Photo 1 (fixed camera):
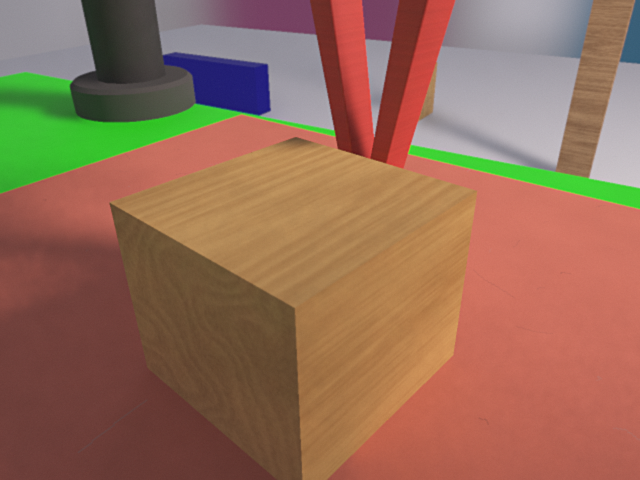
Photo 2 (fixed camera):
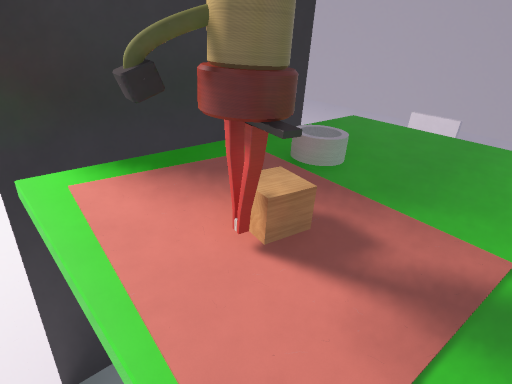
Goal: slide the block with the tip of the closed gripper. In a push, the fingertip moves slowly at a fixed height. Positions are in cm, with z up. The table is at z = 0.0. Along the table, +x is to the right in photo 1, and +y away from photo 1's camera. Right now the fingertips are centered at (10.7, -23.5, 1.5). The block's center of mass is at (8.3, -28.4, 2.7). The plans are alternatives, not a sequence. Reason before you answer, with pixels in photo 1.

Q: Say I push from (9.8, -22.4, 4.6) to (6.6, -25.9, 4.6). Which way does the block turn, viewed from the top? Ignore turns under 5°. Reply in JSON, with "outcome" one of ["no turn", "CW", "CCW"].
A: Center of mass: (298, 286)
Path: (344, 146) to (242, 187)
Looking along the push, its line passes 3.0 cm right of the center of mass.
Pushing on the right turns it counterclockwise.
Answer: {"outcome": "CCW"}

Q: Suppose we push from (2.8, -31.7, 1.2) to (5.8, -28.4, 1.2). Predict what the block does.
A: Center of mass: (298, 286)
Path: (60, 423) to (212, 332)
Looking along the push, its line passes 1.9 cm left of the center of mass.
Pushing on the left turns it clockwise.
Answer: It slides, and turns clockwise by about 5° (seen from above).

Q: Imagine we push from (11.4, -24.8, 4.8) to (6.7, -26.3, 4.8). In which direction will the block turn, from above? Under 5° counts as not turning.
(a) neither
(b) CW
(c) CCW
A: Center of mass: (298, 286)
Path: (397, 164) to (242, 186)
Looking along the push, its line passes 2.5 cm right of the center of mass.
Pushing on the right turns it counterclockwise.
Answer: c
